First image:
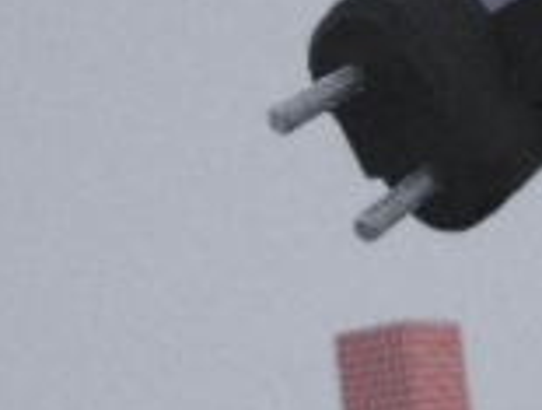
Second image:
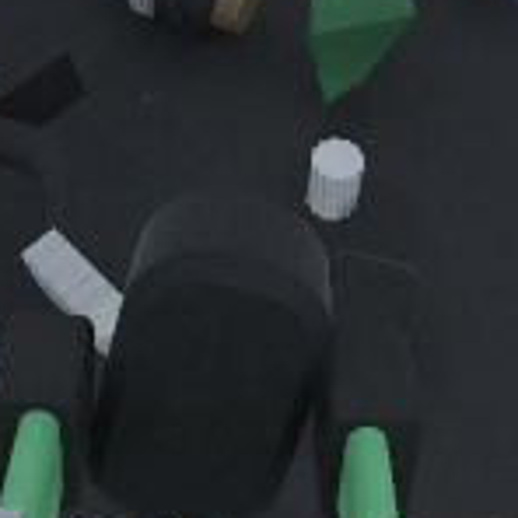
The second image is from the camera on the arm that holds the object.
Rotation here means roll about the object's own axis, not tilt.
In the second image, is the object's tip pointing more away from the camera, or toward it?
Away

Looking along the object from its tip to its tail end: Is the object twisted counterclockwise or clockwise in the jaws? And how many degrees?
Counterclockwise, 12 degrees
